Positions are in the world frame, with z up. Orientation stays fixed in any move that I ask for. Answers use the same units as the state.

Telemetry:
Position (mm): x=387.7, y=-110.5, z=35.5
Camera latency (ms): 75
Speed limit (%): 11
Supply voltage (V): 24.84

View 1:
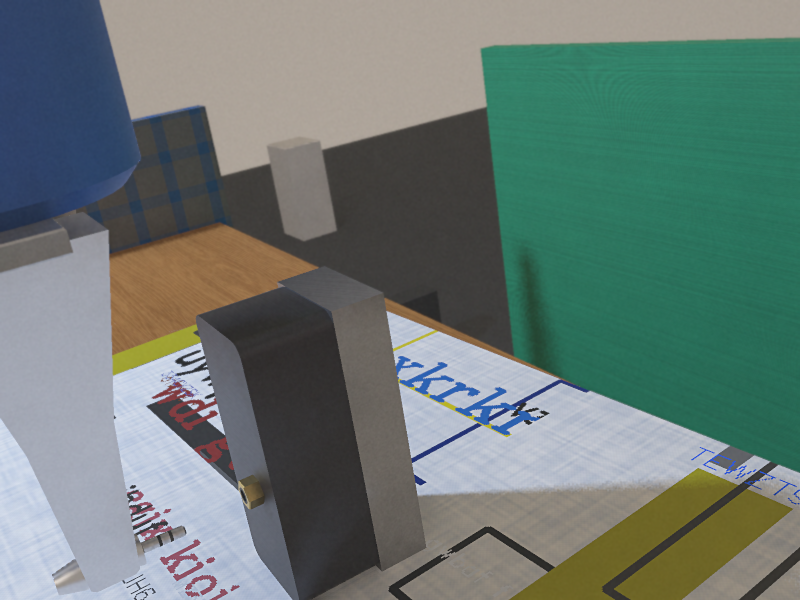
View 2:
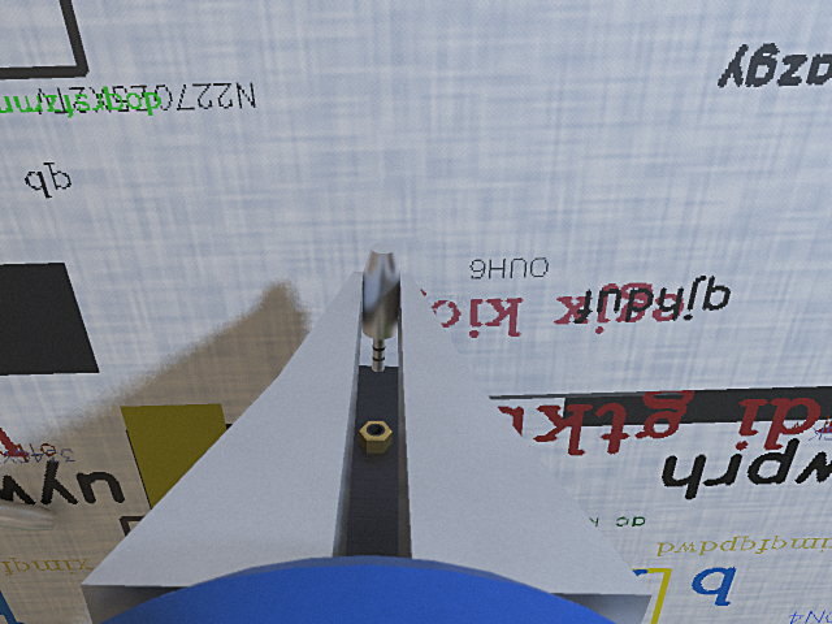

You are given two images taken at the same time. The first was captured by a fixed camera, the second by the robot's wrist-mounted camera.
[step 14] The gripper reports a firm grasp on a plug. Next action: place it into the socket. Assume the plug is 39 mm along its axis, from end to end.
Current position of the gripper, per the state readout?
x=387.7, y=-110.5, z=35.5
